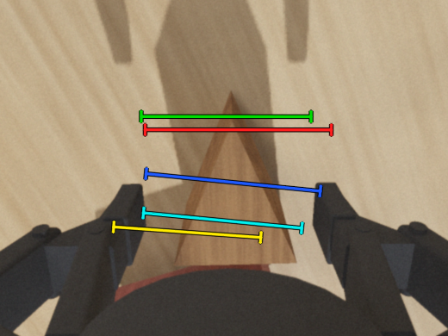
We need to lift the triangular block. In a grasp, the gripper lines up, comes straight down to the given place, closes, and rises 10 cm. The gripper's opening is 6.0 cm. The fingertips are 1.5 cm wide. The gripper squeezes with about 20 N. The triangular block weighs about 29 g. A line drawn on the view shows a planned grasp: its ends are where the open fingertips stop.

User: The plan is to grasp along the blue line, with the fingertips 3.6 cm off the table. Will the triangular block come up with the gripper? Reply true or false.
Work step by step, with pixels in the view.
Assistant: Open fingertips: (146, 173) and (320, 191)
Way in: clear.
The fingers overlap it by 0.7 cm from their tips.
Width at the pads: 2.6 cm
Once gripped, the pads press on it about 20° from head-on.
Weight: about 29 g
Center of mass: (233, 190), 1.0 cm horizontally from the middle of where it's gripped
The pads can hold that.
Answer: true
